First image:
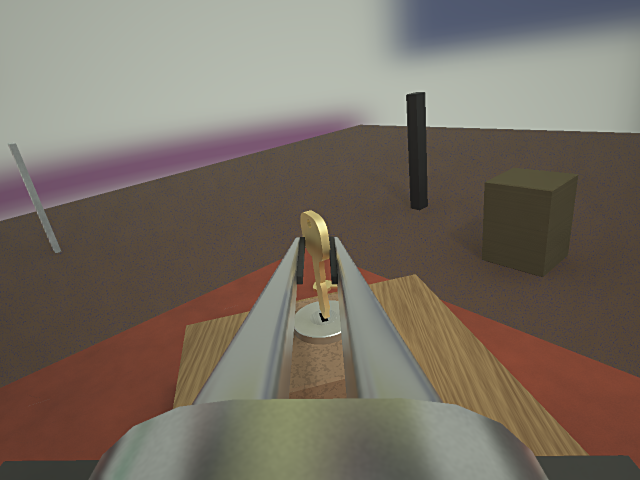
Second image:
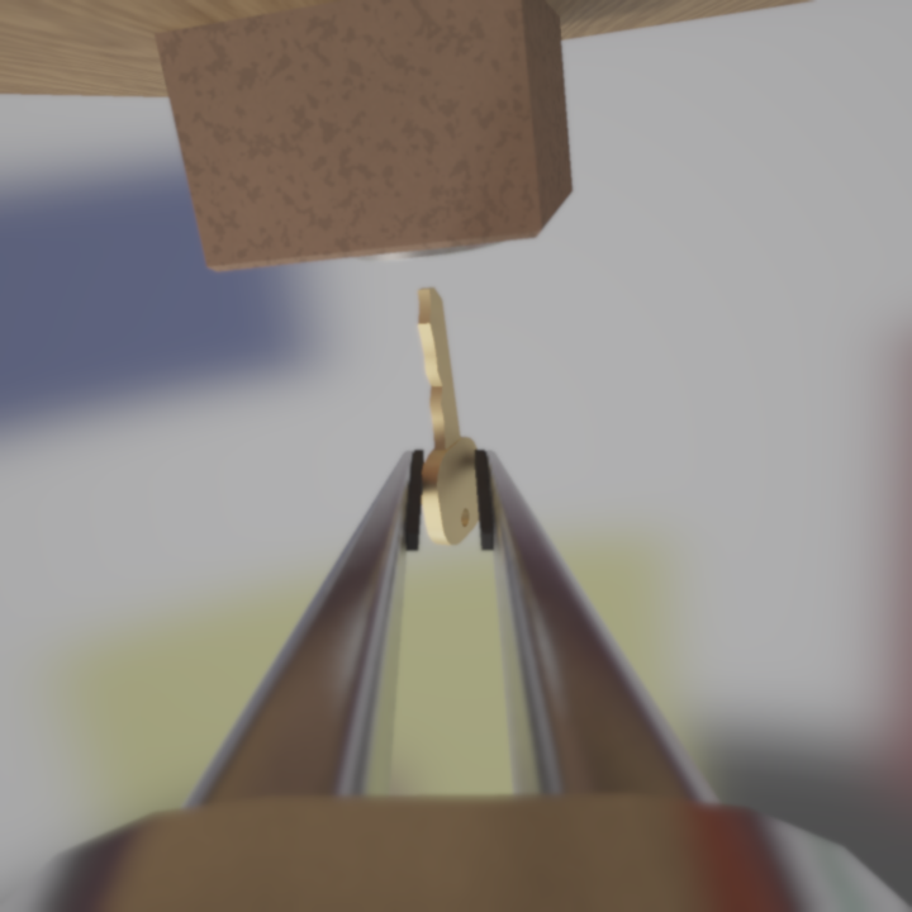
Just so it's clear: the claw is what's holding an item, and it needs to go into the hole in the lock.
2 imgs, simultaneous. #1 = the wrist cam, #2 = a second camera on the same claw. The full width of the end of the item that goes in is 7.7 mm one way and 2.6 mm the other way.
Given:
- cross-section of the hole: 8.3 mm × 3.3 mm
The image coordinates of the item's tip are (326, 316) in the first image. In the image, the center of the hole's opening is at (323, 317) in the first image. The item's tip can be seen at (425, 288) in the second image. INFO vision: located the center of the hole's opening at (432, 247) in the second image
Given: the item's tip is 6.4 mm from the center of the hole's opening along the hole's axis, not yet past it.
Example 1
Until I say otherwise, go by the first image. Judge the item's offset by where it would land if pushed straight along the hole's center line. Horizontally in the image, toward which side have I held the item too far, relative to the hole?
The right.
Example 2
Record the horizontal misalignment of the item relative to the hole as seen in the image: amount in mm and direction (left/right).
1 mm right
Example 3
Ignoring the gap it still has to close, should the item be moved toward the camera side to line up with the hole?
No
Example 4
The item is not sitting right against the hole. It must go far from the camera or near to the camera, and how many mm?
Far from the camera, by 9 mm.
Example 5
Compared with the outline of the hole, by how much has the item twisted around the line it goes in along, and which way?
Anticlockwise, 14°.
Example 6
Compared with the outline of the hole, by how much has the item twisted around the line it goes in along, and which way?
Anticlockwise, 14°.
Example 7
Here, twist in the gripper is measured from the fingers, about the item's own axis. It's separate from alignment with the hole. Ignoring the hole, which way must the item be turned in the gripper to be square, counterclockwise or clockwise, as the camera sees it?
It must be turned clockwise in the gripper.
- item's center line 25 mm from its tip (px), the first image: (319, 270)
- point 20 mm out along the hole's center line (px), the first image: (318, 282)
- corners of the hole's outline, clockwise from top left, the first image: (318, 313), (324, 312), (328, 320), (322, 322)
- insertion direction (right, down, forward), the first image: [0.13, 0.91, 0.40]
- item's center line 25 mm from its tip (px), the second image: (443, 412)
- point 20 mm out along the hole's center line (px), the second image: (445, 345)
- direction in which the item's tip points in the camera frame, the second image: [-0.13, -0.93, -0.35]
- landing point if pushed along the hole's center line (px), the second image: (421, 254)
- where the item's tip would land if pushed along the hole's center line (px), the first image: (328, 327)
